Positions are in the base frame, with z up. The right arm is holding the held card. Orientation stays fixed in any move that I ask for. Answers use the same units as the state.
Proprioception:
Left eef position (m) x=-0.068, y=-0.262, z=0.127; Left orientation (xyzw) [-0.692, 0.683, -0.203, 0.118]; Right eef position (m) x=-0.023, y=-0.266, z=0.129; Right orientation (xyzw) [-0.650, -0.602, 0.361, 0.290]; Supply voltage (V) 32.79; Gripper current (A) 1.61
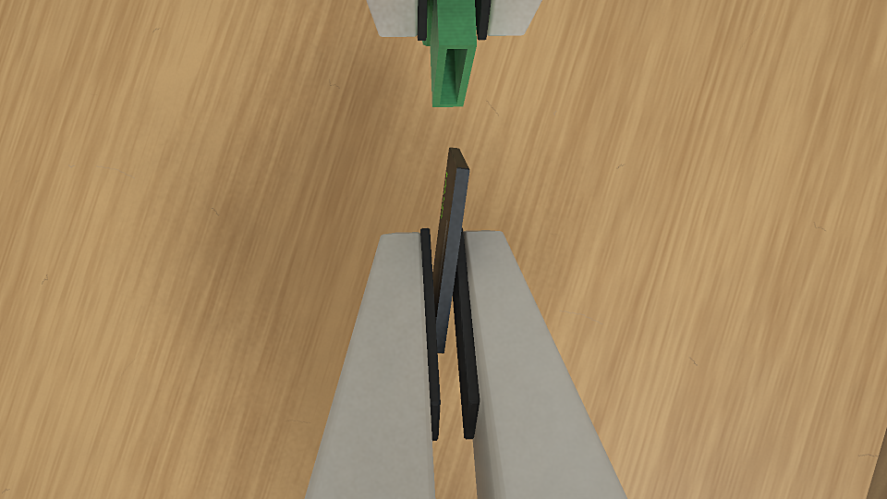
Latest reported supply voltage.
32.79 V

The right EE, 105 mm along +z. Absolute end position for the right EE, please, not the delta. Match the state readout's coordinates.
x=-0.023, y=-0.266, z=0.234
